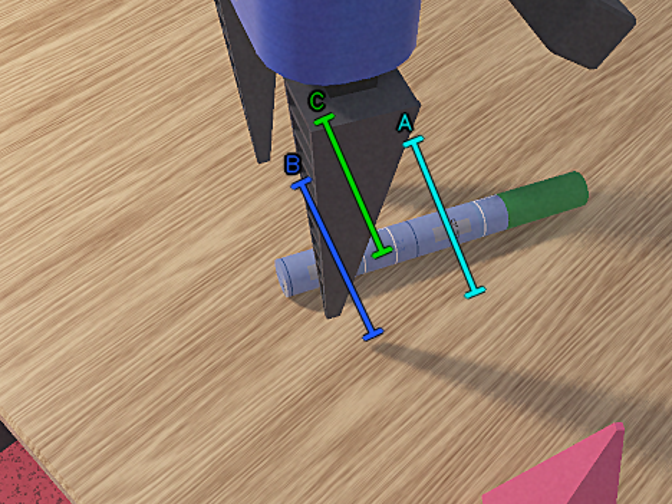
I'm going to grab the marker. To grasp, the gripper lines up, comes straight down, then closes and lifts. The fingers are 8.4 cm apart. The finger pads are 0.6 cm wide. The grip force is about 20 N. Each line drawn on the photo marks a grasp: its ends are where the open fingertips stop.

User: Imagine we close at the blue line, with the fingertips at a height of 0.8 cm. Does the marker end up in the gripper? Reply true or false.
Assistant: true
